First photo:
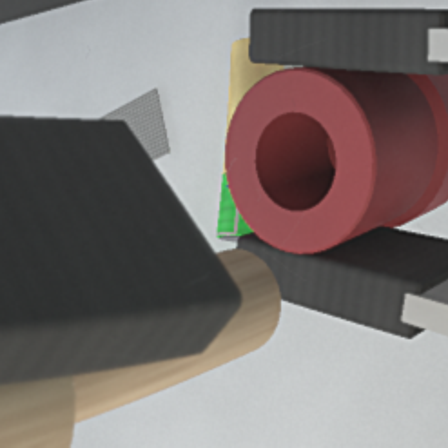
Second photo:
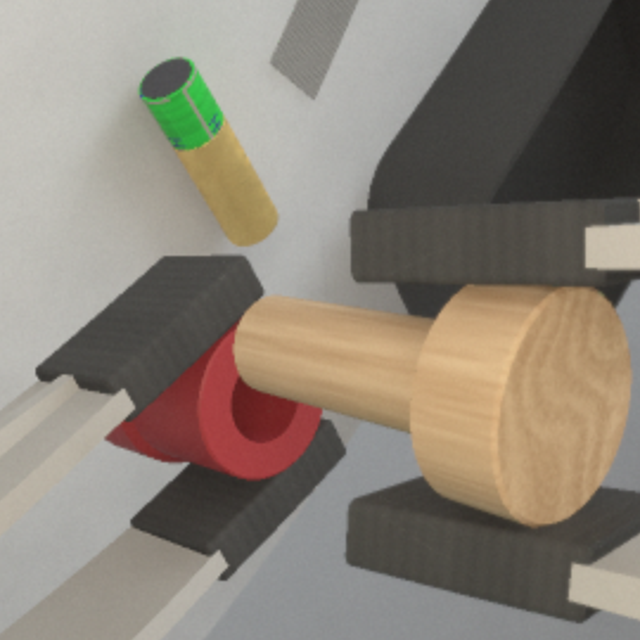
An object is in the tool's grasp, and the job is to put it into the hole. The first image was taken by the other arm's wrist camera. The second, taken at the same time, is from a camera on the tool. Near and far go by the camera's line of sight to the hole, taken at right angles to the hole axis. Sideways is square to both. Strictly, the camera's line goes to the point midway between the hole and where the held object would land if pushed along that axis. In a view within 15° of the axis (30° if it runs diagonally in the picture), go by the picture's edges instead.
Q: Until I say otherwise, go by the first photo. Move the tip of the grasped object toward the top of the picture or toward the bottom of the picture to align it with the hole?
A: up
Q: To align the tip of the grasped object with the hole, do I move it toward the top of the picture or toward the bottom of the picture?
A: up
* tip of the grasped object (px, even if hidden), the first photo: x=242, y=299
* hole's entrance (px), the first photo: x=294, y=162
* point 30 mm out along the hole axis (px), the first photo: x=150, y=196
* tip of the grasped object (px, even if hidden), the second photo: x=266, y=342
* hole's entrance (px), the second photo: x=265, y=399
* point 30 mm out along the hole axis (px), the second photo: x=397, y=426
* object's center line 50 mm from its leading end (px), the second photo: x=545, y=402
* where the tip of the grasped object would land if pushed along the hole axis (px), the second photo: x=209, y=335
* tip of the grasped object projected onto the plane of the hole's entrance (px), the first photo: x=302, y=273
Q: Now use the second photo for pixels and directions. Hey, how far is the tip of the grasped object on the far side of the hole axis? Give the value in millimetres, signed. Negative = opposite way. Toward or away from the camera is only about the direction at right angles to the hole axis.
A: -13.1
